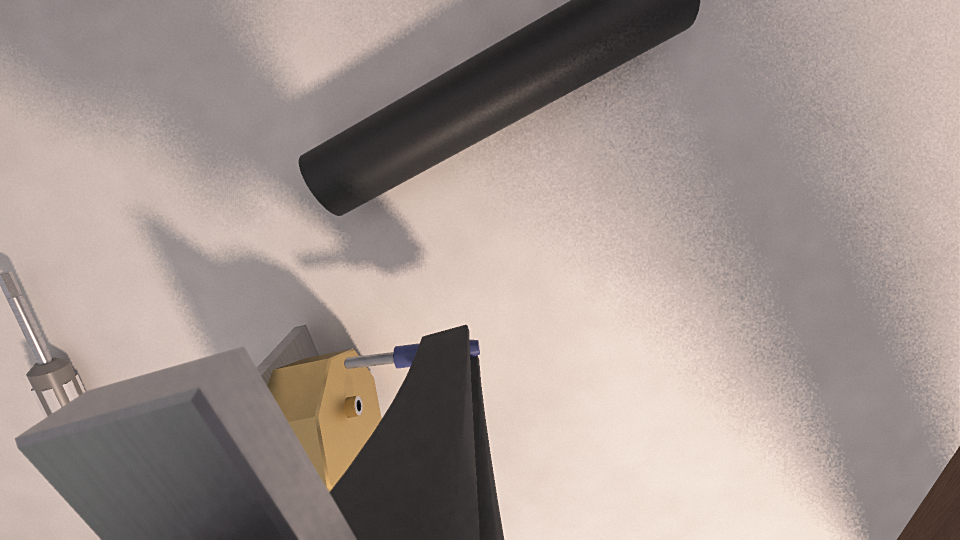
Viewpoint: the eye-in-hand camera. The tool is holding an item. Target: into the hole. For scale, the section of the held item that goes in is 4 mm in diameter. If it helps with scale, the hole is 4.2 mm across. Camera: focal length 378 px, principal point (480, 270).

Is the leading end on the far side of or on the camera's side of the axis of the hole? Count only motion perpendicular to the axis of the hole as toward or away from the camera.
camera's side
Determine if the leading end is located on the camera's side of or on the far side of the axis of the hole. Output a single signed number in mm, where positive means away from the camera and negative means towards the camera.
-12
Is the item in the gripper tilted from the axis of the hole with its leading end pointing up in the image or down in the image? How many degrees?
4° up
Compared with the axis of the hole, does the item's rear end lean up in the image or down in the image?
down
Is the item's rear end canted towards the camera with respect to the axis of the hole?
no
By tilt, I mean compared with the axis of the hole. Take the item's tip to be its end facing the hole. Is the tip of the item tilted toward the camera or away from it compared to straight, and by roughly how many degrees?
Toward the camera, 3°
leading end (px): (345, 363)
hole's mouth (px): (358, 405)
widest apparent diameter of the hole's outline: 12 px
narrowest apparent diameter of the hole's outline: 5 px
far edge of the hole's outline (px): (361, 404)
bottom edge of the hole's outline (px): (359, 411)
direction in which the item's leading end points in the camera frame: [-0.99, 0.13, 0.02]
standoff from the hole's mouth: 2 mm
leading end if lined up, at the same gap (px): (364, 404)
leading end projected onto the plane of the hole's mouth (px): (339, 364)
